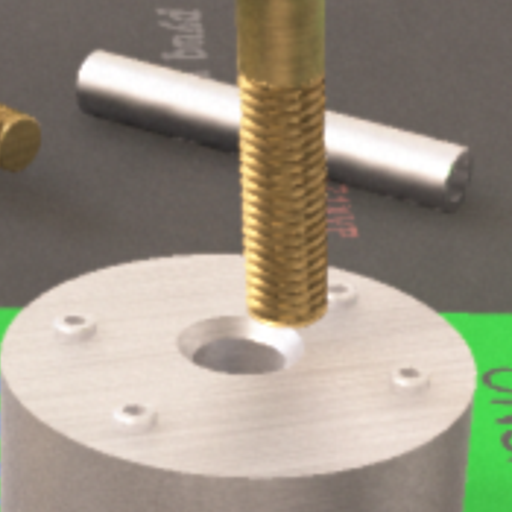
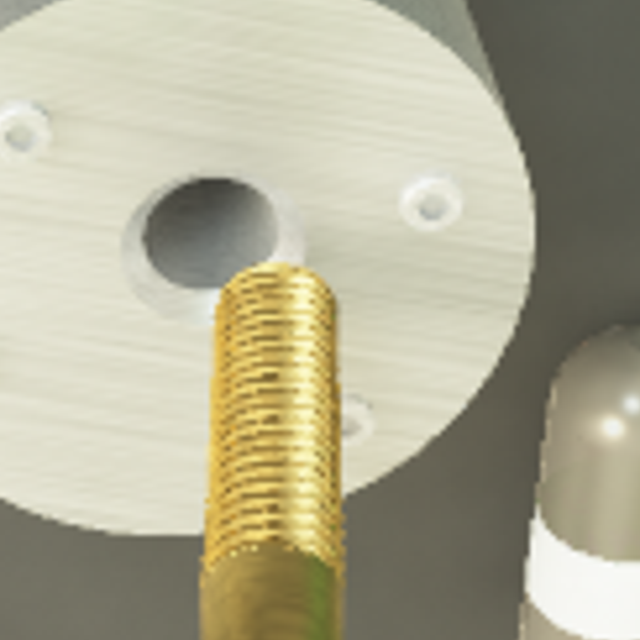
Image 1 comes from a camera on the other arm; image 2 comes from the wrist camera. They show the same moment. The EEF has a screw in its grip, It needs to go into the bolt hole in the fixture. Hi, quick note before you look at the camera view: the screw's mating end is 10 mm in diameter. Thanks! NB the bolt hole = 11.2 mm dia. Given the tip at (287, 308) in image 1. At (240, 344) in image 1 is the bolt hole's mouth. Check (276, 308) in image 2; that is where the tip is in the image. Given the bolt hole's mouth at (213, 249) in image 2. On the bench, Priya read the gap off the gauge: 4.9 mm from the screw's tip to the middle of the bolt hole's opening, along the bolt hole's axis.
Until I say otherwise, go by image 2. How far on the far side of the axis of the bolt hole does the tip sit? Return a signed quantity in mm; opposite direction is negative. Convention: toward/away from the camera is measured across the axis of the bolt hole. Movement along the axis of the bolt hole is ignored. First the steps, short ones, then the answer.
Image 2: tip at (276, 308), bolt hole at (213, 249)
Image 1: tip at (287, 308), bolt hole at (240, 344)
Let g be the gap along the axis, d the offset away from image 2's camera, and s the offset to the right in image 2
s ≈ 4.0 mm
In image 2 it looks 5.6 mm out along the axis: 0.57 g + 0.82 d - 0.01 s = 5.6
In image 1 it looks 4.6 mm out along the axis: 0.89 g - 0.32 d + 0.33 s = 4.6
Solving: g = 4.9 mm, d = 3.5 mm
Answer: 3.5
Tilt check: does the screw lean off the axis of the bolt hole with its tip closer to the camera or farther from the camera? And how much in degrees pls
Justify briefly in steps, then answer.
If it were straight, the screw would be seen about 36° from end-on
It's seen about 38° from end-on
Its tail end leans 38 - 36 = 2° farther from the camera, so its tip points closer to the camera
Answer: 2° closer
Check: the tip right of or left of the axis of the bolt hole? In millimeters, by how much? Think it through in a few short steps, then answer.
Tip at (276, 308), bolt hole at (213, 249)
Gap along the axis ≈ 4.9 mm
Pushed straight in, it lands at (268, 273)
Its miss has a component of 50.2 px right
Scale that way ≈ 12.42 px/mm
Offset = 50.2 / 12.42 = 4.0 mm
Answer: 4.0 mm right
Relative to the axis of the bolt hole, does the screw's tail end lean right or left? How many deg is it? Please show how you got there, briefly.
Tip at (276, 308)
30 mm back along its center line: (272, 570)
If it were straight, that would be at (326, 554)
The difference has a component of 55.7 px left
At about 14.3 px/mm, that's 55.7 / 14.3 = 3.9 mm
Its tail end leans asin(3.9 / 30) = 7° that way, so its tip points right
Answer: 7° left
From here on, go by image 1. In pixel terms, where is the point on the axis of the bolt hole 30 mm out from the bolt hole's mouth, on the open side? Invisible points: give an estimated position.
(252, 111)
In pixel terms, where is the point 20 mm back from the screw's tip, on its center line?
(283, 161)
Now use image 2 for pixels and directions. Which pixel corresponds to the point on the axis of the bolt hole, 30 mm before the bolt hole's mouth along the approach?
(254, 484)
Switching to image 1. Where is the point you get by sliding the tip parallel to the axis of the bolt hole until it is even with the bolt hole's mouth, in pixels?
(285, 345)
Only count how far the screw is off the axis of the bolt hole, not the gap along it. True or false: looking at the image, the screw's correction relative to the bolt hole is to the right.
False
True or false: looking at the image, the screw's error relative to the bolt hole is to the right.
True
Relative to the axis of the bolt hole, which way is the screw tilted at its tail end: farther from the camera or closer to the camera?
Closer
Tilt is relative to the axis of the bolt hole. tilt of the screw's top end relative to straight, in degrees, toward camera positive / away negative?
+6°
